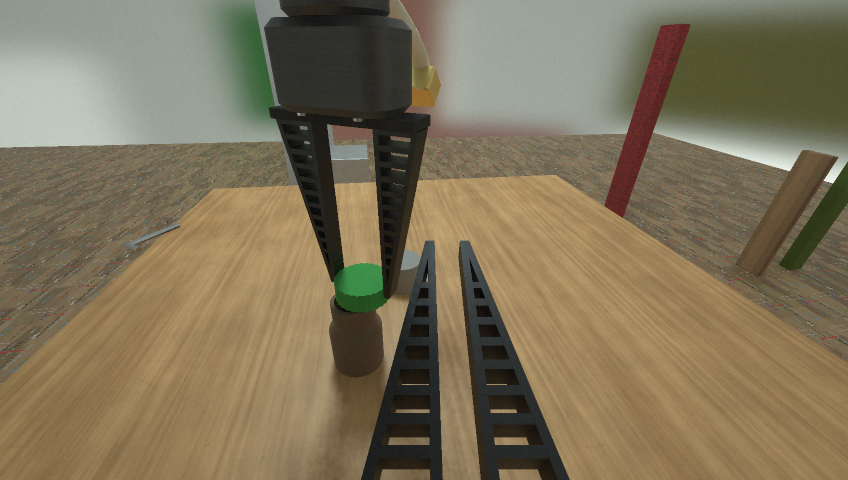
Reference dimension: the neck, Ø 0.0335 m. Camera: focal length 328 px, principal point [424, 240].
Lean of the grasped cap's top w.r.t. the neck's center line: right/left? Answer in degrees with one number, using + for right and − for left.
1

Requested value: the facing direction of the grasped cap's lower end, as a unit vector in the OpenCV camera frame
[-0.03, 0.87, 0.50]

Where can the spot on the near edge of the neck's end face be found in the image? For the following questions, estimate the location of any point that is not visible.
[353, 314]

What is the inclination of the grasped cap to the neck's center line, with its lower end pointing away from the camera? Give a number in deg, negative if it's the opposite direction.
0

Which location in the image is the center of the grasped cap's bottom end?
[363, 294]

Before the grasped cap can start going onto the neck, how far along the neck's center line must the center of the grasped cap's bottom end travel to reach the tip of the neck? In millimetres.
9.1 mm

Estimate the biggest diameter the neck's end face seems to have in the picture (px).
44 px

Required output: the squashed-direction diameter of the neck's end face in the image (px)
27 px

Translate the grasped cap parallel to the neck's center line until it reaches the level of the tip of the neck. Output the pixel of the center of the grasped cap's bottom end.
[364, 303]

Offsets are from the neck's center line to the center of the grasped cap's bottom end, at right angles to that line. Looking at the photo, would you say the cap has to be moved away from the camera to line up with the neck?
Yes

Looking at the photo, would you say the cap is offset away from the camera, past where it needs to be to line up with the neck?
No

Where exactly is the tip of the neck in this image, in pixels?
[352, 299]

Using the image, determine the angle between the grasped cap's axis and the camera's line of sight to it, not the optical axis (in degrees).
51 degrees
